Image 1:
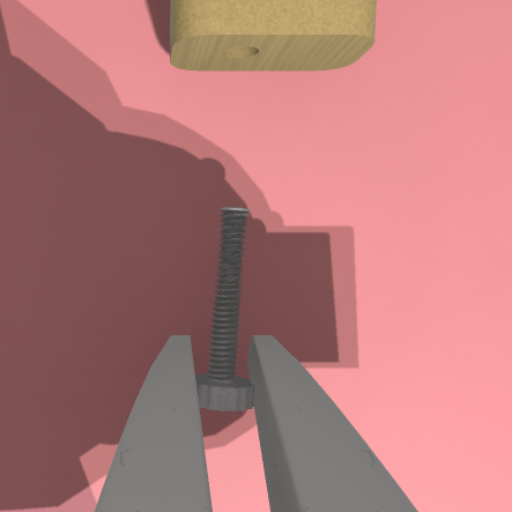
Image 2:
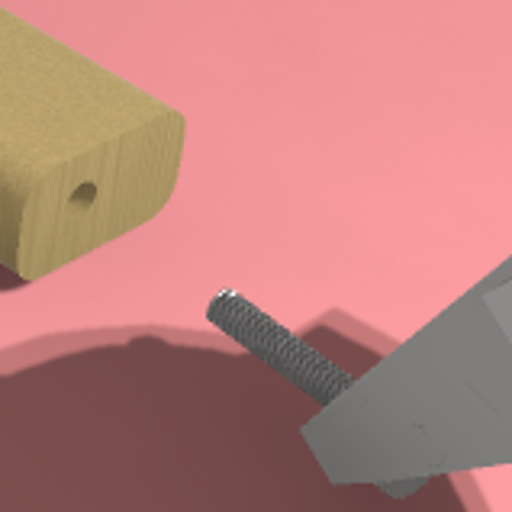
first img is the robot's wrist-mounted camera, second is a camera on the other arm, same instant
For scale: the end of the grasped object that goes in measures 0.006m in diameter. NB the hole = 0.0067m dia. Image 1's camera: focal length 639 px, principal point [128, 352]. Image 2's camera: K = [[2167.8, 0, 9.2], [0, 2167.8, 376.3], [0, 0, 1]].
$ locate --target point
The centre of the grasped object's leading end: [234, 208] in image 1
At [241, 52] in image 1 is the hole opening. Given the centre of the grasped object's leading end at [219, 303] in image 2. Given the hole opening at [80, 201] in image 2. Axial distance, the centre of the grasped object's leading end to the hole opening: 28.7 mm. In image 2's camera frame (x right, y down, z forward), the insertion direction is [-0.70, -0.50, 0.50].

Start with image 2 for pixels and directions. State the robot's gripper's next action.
Tilt the grasped object's tail end 3° up in the image, pivoting on its tip. Move the grasped object 1.8 mm up in the image and 1.3 mm toward the camera. Then guide it straight in.

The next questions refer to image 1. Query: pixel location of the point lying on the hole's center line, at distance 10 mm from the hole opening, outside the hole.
[239, 107]

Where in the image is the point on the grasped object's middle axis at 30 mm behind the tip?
[222, 357]

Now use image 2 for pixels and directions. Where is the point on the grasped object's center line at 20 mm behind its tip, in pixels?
[319, 378]

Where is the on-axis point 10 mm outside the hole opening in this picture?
[128, 231]

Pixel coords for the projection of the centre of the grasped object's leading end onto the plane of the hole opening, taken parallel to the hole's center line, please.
[78, 213]

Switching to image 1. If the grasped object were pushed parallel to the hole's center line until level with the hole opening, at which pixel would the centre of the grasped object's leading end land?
[238, 56]
